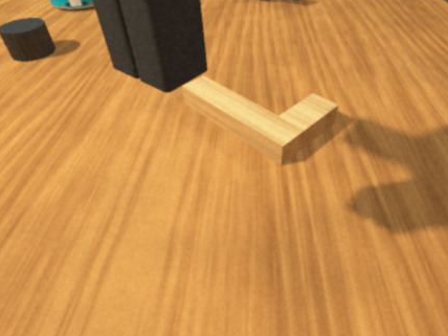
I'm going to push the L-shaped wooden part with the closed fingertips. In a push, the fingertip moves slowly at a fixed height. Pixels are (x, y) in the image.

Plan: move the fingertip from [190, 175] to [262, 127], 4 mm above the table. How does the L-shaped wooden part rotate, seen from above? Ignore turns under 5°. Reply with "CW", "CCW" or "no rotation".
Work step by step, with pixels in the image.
In the image, it goes mostly right.
The center of mass is at [257, 116].
The push's line passes below the center of mass.
Pushing right, below the center of mass, turns it counterclockwise.
Answer: CCW
